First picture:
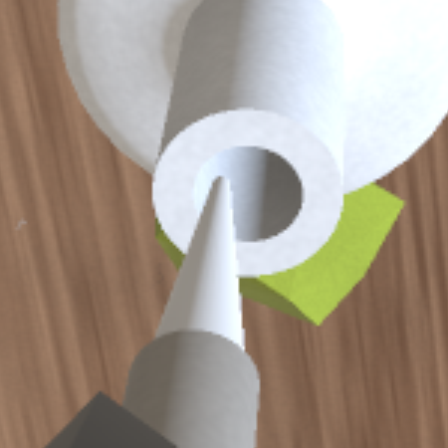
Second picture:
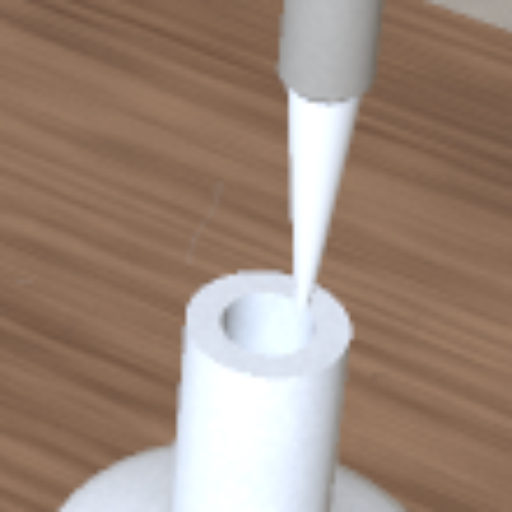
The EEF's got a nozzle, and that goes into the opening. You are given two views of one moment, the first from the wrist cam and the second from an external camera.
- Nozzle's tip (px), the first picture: [221, 183]
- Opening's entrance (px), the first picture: [248, 194]
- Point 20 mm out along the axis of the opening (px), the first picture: [230, 354]
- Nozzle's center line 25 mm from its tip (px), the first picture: [192, 395]
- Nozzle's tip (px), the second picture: [302, 305]
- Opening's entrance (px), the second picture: [268, 324]
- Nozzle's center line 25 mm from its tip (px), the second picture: [327, 61]
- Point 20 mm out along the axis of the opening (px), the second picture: [286, 132]
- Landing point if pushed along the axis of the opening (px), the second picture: [300, 324]
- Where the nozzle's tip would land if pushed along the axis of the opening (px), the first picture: [223, 169]
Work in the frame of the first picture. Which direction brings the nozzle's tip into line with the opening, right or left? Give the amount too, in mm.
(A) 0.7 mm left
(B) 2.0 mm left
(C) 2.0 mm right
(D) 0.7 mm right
C
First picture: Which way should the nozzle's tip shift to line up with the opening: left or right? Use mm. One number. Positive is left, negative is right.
-2.0
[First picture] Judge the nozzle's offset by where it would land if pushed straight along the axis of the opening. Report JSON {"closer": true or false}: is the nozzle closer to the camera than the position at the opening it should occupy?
{"closer": true}
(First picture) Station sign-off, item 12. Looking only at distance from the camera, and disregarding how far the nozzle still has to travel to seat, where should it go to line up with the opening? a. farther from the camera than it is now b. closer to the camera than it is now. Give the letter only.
a
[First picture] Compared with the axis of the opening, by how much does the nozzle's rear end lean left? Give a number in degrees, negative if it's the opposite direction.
0
